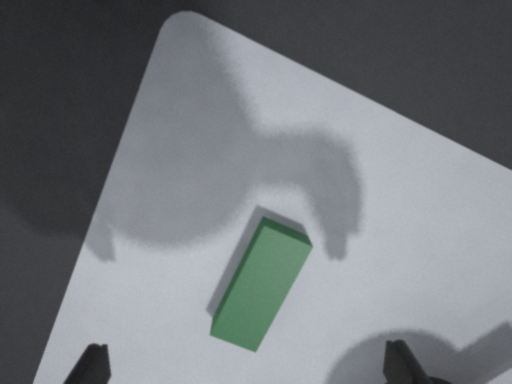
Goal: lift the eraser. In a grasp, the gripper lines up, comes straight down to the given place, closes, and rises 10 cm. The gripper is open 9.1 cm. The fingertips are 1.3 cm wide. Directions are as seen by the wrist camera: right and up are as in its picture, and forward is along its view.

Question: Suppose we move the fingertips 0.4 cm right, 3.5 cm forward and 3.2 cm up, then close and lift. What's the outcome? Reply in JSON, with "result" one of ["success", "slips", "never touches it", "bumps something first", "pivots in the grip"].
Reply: {"result": "success"}

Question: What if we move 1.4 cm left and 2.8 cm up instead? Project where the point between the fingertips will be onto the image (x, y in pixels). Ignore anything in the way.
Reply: (204, 271)
